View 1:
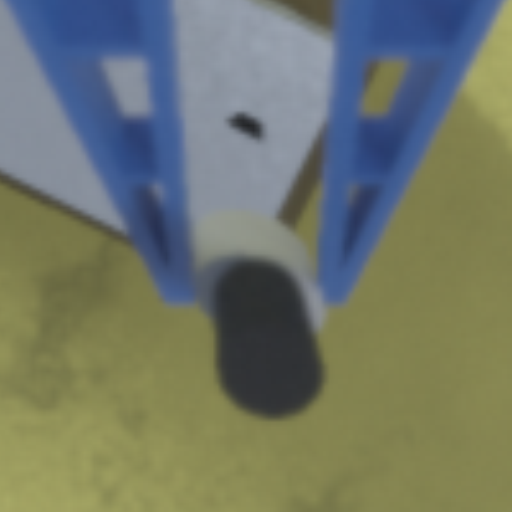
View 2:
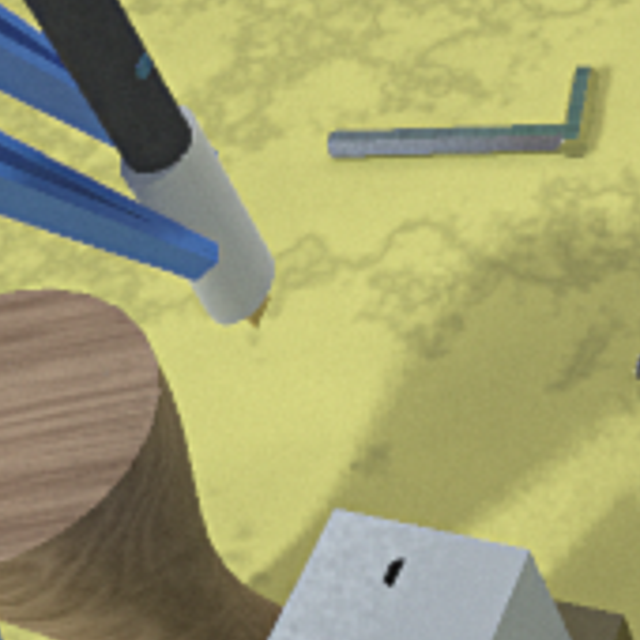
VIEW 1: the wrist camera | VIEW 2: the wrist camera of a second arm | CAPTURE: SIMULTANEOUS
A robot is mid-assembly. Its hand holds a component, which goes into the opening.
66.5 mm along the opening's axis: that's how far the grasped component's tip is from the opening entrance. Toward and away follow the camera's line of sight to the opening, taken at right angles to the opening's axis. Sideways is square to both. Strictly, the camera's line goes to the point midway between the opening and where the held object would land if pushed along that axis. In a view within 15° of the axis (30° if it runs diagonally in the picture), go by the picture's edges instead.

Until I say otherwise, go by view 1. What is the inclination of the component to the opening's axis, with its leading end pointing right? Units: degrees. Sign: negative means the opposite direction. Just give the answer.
0
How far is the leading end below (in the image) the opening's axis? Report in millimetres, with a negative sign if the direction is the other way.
3.4
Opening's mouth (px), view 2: (392, 571)
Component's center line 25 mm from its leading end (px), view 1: (257, 291)
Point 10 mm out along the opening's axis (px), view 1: (250, 135)
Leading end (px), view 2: (257, 312)
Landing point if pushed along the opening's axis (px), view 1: (234, 150)
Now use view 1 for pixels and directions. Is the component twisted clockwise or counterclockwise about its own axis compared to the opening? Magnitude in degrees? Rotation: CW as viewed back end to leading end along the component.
Can't tell exactly from this view: somewhere between 17 degrees clockwise and 15 degrees counterclockwise. A closer look or another angle would help.
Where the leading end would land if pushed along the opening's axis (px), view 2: (414, 577)
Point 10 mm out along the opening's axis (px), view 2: (373, 539)
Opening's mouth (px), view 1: (248, 125)
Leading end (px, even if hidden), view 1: (249, 241)
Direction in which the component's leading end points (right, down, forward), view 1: [-0.03, -0.31, 0.95]
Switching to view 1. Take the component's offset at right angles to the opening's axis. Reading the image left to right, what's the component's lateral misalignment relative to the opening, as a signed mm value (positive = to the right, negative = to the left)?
-1.8 mm
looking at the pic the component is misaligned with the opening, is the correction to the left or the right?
to the right
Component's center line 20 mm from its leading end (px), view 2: (191, 201)
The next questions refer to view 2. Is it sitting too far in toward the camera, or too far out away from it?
Too far in toward the camera
